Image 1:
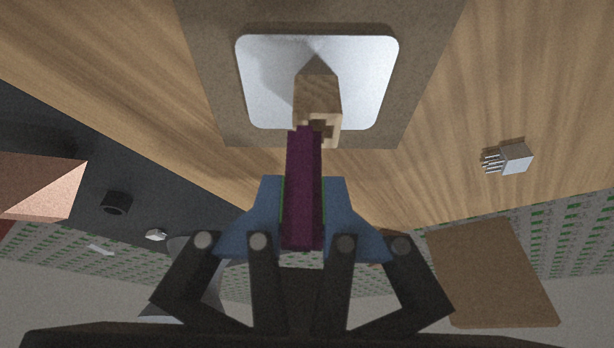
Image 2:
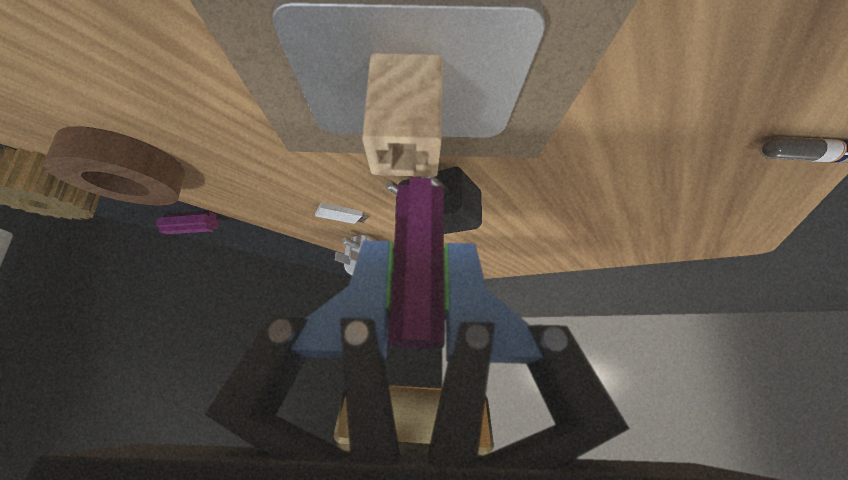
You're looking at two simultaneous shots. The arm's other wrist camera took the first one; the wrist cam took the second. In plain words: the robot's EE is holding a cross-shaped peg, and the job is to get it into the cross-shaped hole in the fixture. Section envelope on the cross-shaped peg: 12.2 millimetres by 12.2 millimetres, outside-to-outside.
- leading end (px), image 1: (304, 135)
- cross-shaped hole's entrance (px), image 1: (316, 132)
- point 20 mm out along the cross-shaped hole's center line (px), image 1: (317, 171)
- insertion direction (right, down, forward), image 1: [0.02, -0.81, 0.59]
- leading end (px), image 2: (420, 191)
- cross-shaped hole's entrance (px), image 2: (403, 158)
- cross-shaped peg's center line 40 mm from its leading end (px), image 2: (416, 340)
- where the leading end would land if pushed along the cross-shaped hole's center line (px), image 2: (421, 168)
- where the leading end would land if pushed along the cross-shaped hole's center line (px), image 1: (304, 122)
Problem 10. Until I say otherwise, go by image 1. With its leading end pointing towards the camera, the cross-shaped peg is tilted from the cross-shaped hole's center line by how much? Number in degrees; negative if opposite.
+9
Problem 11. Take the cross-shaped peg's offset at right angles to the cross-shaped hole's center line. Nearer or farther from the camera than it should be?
nearer
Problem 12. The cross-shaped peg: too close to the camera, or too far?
Too close
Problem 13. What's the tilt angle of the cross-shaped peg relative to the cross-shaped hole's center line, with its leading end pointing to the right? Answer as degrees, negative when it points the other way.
+1
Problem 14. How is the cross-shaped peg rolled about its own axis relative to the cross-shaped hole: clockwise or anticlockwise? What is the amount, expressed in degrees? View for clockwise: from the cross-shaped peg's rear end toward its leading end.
0°
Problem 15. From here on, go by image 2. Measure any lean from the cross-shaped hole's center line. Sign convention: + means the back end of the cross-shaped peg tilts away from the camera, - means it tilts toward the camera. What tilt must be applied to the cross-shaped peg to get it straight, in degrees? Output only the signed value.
+9
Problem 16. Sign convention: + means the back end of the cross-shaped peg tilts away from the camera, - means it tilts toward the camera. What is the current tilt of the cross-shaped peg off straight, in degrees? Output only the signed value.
-9
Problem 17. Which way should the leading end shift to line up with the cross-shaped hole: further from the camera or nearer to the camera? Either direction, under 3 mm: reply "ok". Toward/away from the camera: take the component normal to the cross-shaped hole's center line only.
nearer
